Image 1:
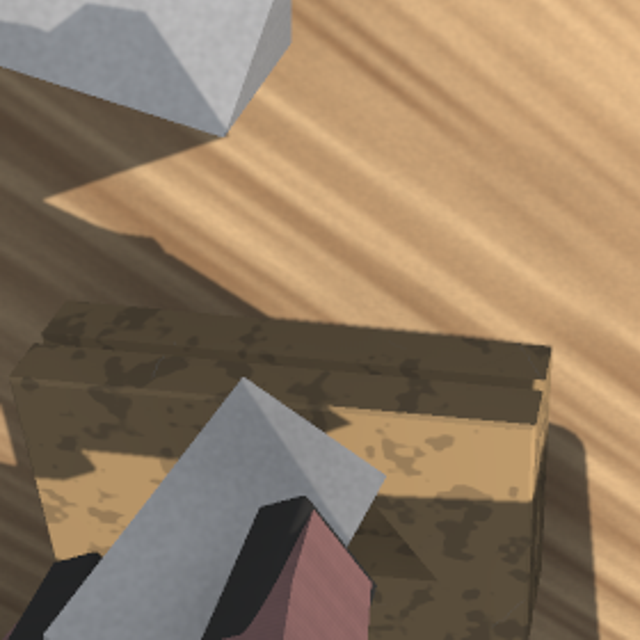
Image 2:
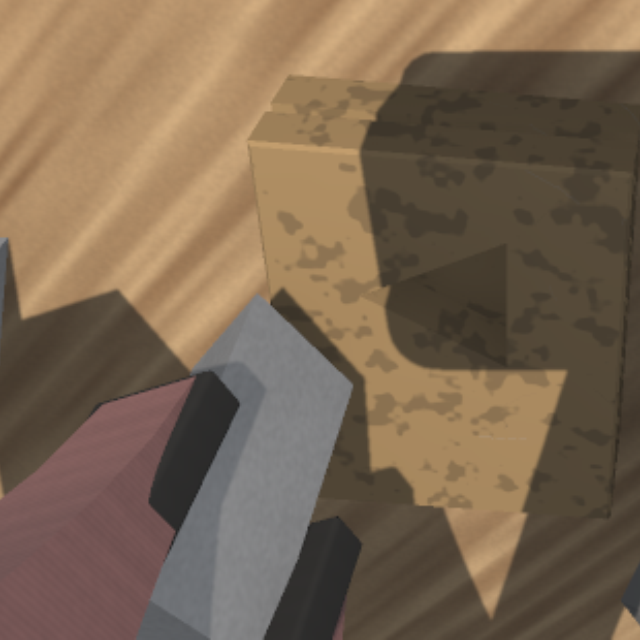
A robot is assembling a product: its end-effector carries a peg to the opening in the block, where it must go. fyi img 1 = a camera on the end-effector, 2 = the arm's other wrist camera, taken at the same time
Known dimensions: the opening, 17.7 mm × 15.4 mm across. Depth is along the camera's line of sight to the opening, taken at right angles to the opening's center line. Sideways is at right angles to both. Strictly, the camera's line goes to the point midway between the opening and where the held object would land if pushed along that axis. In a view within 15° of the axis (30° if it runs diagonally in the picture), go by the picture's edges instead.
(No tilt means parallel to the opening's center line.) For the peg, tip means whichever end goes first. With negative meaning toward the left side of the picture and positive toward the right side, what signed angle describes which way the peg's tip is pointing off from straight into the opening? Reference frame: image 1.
+9°
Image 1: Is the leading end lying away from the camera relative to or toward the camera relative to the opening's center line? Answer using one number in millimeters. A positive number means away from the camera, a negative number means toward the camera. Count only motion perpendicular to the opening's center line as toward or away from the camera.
-16
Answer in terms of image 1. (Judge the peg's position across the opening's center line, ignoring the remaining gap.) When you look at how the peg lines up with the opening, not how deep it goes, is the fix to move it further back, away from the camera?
Yes
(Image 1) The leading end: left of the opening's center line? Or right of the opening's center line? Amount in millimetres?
Left, 9 mm
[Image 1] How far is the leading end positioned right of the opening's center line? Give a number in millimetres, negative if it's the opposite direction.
-9
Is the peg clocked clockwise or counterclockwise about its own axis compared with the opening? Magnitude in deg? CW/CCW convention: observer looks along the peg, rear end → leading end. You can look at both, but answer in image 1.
Counterclockwise, 27°
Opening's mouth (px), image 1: (356, 543)
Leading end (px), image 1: (293, 451)
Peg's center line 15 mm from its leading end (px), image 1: (208, 577)
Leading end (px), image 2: (268, 350)
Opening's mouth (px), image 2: (457, 303)
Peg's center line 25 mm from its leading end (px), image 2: (169, 600)
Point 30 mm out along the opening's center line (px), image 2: (378, 565)
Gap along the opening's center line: 5 mm
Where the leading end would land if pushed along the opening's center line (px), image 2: (283, 317)
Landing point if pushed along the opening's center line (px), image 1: (308, 417)
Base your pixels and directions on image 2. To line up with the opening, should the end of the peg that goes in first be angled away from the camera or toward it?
away
